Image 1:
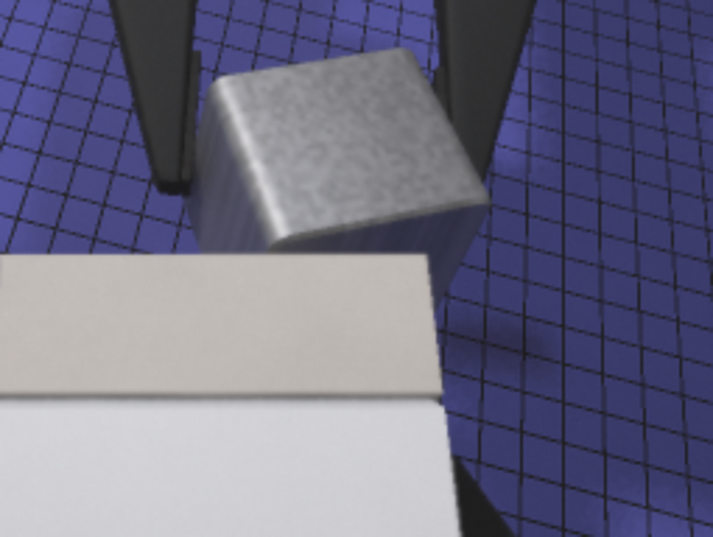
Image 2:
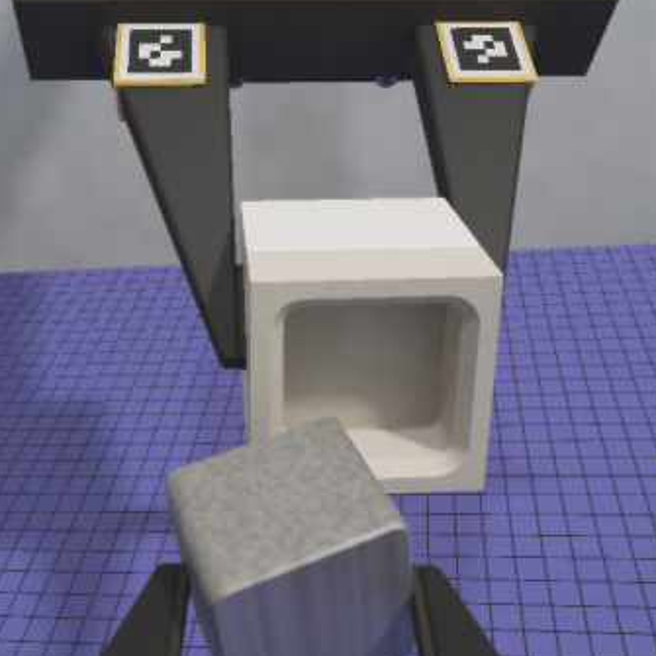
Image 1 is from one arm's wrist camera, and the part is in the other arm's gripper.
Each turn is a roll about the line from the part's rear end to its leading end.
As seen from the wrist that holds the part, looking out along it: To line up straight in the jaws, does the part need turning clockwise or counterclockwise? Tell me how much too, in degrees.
7 deg clockwise
